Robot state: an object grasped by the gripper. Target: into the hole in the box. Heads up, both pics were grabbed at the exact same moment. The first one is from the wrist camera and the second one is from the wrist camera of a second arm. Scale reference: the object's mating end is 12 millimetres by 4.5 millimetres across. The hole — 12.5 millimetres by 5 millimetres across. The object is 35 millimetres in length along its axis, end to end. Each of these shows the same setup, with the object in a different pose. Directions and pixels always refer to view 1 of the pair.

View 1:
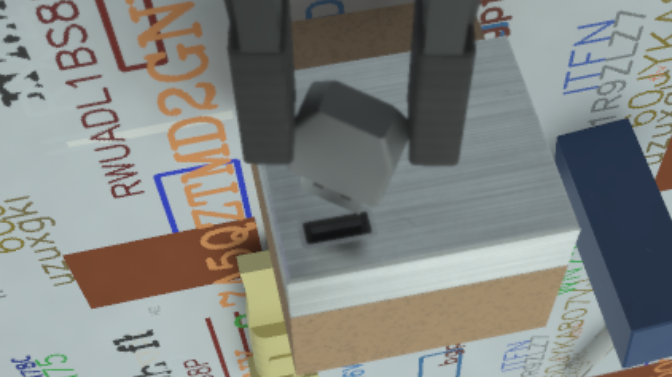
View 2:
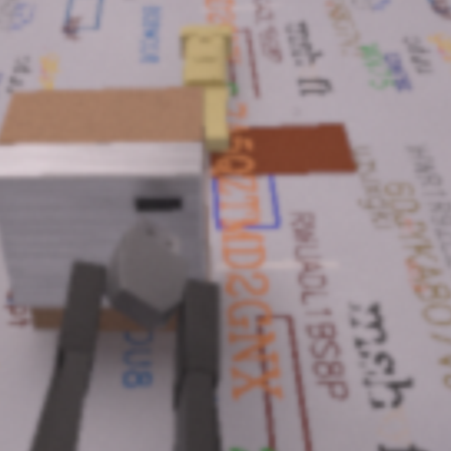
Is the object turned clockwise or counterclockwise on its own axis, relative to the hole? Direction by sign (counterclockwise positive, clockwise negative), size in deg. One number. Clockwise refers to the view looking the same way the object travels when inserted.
-34
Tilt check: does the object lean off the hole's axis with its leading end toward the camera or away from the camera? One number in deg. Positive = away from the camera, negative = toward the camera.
14
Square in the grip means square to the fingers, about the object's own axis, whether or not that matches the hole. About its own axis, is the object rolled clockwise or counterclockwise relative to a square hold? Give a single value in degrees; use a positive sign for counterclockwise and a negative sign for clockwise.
-22
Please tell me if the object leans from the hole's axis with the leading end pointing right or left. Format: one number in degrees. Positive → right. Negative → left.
-6
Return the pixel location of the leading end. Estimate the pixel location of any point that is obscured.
x=333, y=191
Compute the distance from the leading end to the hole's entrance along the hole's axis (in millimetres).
8.9 mm

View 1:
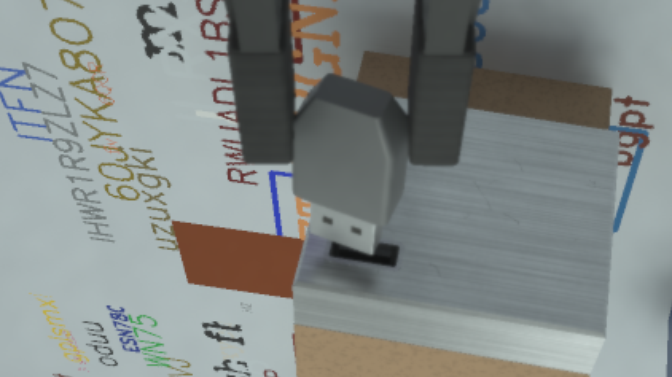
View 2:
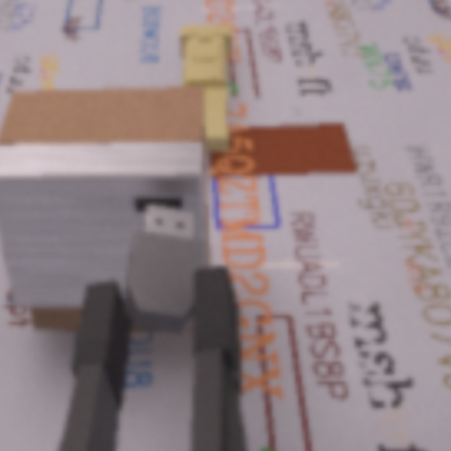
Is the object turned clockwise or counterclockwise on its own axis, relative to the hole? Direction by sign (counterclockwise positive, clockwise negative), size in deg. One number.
-12
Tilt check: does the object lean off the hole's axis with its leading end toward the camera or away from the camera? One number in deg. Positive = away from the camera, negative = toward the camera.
0
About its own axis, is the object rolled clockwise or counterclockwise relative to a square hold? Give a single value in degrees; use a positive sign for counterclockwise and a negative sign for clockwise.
-22
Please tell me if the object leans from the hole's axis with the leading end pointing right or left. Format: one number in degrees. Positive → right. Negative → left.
-1
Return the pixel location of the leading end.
x=346, y=235
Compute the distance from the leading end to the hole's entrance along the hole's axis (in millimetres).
5.9 mm

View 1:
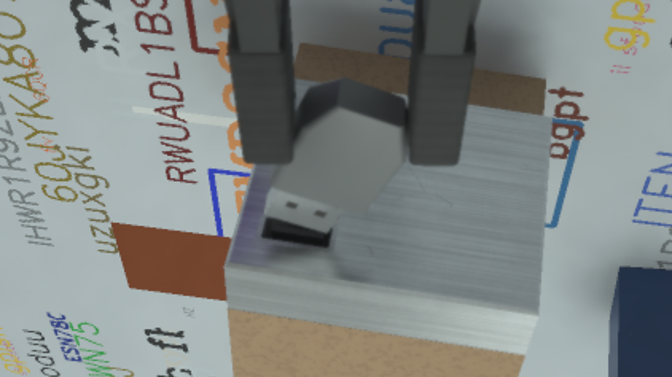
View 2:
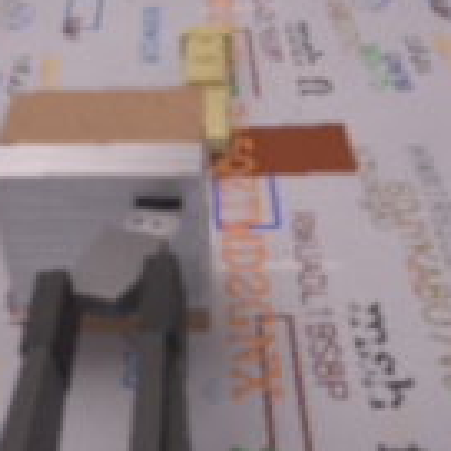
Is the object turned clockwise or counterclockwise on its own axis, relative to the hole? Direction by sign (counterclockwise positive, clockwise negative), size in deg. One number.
4
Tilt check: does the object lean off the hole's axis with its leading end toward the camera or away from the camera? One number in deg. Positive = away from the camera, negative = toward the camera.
9
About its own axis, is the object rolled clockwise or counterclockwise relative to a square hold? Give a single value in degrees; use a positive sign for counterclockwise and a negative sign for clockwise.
-6
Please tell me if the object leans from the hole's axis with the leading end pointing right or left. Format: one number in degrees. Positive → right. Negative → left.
-18
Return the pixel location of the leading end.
x=297, y=214
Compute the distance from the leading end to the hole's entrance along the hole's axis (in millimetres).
5.3 mm

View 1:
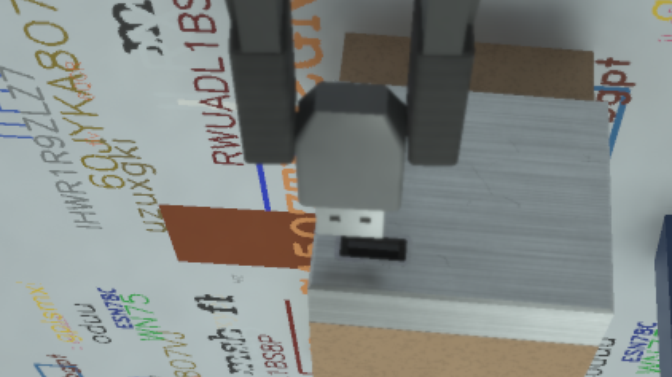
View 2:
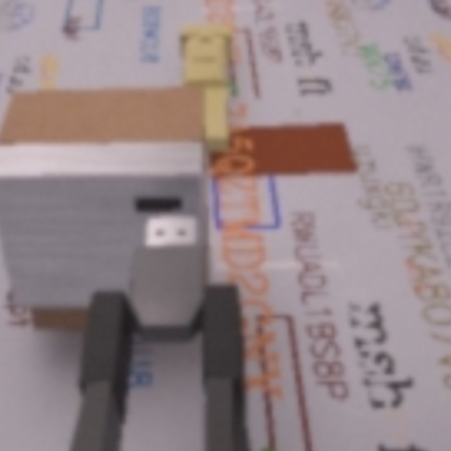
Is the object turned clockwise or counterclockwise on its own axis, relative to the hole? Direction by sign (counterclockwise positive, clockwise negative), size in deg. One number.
2
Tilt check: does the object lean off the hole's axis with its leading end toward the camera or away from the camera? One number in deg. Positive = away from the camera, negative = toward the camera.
0
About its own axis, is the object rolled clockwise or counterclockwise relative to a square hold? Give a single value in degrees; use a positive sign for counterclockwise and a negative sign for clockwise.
-3
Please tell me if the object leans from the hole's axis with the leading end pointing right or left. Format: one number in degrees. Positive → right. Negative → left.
0
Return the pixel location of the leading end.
x=350, y=226
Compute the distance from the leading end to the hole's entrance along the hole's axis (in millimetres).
9.3 mm
